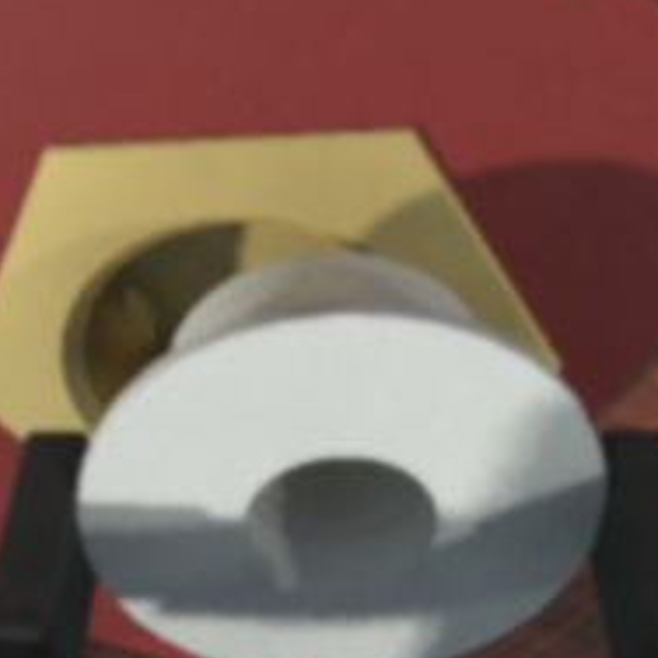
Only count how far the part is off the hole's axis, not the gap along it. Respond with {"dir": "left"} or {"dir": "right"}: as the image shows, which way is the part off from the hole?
{"dir": "right"}

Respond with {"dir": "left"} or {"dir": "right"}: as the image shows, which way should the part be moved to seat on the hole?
{"dir": "left"}

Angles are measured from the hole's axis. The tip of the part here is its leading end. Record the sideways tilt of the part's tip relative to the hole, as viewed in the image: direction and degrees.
Left, 2.6°

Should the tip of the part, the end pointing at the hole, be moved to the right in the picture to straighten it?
Yes

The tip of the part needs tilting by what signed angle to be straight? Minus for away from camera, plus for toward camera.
+3.0°
